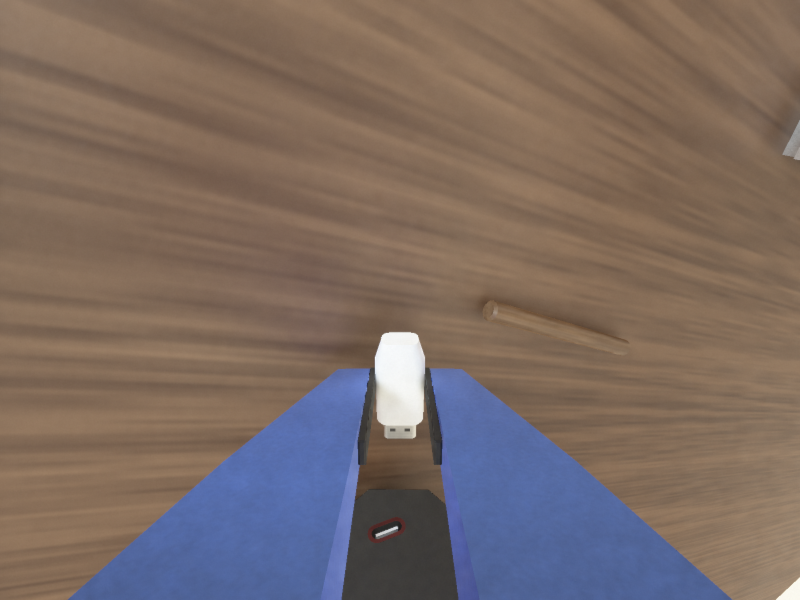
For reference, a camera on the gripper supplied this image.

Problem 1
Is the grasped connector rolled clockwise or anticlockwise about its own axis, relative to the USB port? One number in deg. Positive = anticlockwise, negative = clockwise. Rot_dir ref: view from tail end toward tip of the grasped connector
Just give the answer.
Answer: -22

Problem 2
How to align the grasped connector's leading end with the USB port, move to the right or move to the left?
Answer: left

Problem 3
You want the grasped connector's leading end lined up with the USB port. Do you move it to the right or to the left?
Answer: left

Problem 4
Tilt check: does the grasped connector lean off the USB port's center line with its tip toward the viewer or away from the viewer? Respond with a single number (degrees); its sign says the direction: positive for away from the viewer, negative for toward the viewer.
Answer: 0

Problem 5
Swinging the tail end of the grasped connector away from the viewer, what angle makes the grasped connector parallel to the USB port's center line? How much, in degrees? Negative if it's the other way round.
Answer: 0

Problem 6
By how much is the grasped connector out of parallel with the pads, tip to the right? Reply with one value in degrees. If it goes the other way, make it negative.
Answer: 0

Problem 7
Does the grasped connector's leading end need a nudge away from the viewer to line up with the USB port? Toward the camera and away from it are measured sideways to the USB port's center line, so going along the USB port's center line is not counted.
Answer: no
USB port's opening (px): (386, 529)
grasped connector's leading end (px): (399, 435)
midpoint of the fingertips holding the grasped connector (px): (399, 376)
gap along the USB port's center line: 32.1 mm
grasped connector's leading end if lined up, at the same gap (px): (384, 454)
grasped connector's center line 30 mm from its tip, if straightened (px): (399, 342)
